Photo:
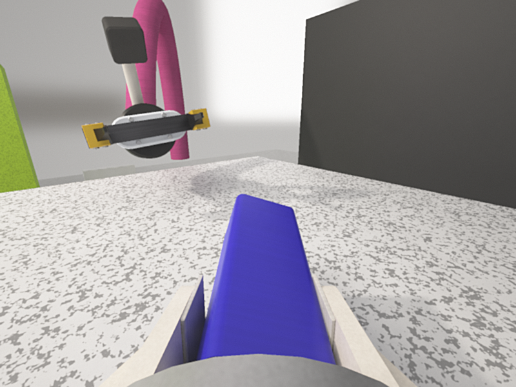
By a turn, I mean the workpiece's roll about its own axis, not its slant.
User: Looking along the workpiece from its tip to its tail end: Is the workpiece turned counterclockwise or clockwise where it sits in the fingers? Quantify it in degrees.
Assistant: 17° counterclockwise

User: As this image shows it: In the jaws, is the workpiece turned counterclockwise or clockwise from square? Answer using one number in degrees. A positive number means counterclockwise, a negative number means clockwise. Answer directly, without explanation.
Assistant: -17

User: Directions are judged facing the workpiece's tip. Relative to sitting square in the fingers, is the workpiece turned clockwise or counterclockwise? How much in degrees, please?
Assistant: 17° counterclockwise

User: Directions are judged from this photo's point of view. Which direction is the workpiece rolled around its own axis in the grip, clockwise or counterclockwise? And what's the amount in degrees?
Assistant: 17° clockwise
